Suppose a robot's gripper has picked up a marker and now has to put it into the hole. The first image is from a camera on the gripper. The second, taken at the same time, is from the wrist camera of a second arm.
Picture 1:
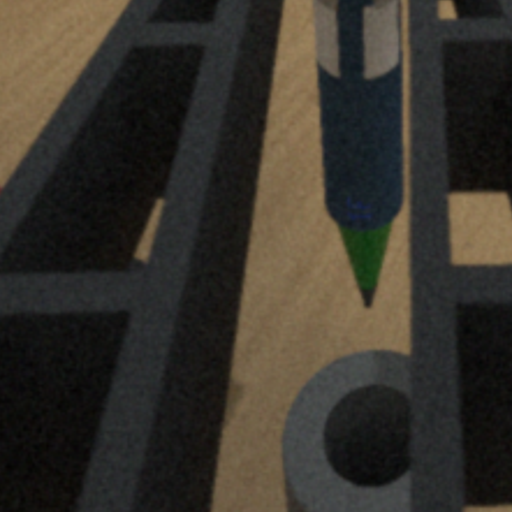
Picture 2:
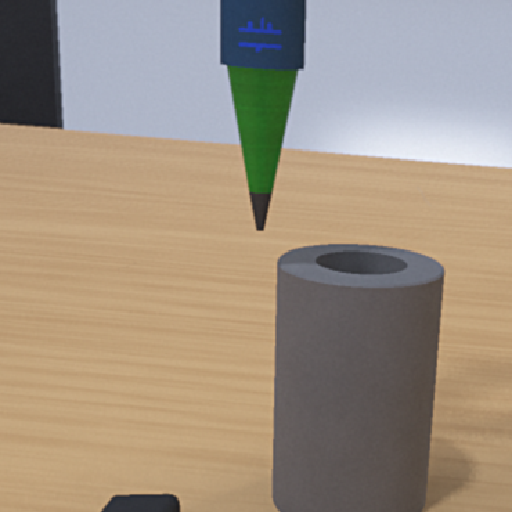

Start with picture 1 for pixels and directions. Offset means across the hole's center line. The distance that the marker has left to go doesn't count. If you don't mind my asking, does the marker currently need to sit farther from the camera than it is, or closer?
closer
